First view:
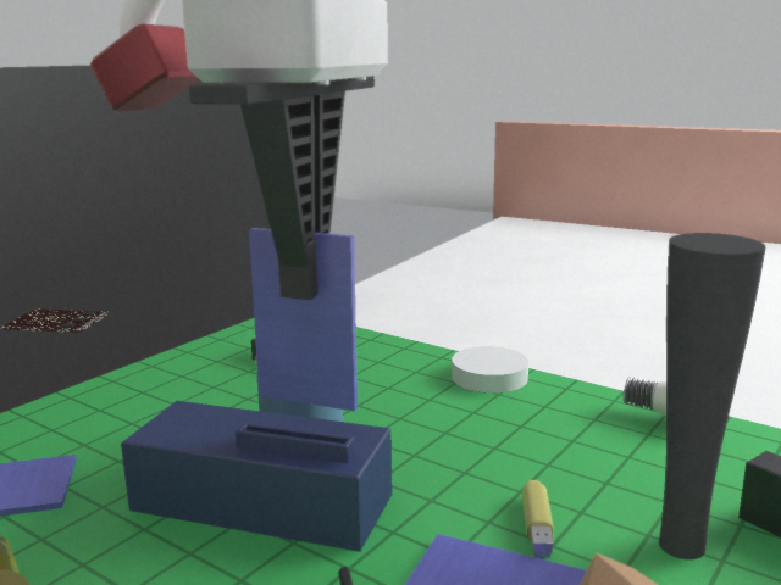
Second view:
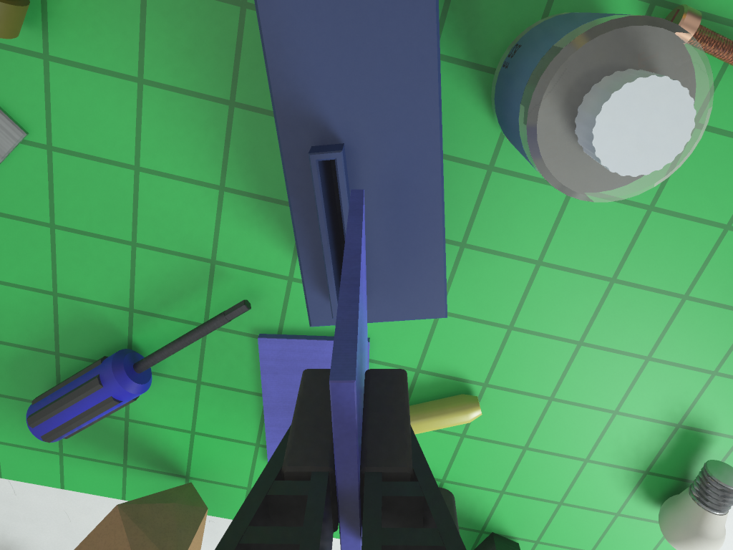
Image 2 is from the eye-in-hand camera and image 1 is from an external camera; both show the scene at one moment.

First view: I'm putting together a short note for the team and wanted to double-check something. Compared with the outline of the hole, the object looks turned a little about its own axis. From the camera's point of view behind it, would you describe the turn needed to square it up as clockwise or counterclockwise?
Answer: Counterclockwise

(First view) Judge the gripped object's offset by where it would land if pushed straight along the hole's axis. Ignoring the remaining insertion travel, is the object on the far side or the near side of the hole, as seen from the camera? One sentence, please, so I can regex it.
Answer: It is on the far side.

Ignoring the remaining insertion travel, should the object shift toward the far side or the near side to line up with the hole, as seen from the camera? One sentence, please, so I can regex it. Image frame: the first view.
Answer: It should shift toward the near side.

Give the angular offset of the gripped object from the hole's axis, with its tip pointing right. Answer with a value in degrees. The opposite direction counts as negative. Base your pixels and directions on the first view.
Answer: -0.4

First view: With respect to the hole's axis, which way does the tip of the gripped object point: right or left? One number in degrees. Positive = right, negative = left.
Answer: -0.4

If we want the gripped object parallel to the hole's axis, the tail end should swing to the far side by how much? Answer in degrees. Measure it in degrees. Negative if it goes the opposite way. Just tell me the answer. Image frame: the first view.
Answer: -0.6

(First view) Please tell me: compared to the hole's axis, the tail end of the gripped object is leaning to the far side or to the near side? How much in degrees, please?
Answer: 0.6° to the far side
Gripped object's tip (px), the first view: x=307, y=402
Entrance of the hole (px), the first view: x=294, y=433
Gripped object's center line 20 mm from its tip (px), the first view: x=305, y=359
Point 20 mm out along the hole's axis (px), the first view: x=291, y=391
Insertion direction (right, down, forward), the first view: [0.01, 0.96, 0.30]
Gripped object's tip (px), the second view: x=360, y=271
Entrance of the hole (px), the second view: x=336, y=241
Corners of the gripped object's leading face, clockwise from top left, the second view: x=351, y=189, x=364, y=189, x=367, y=342, x=356, y=342
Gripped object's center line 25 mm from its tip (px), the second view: x=357, y=320
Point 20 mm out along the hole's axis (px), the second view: x=331, y=272
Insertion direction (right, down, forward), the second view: [0.02, -0.46, 0.89]
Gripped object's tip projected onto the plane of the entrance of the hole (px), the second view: x=361, y=252
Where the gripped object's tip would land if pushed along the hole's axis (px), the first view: x=308, y=427

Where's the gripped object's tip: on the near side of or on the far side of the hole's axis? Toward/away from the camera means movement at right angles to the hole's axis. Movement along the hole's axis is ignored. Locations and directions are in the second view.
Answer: Far side

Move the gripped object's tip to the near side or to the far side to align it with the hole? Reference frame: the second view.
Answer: Near side
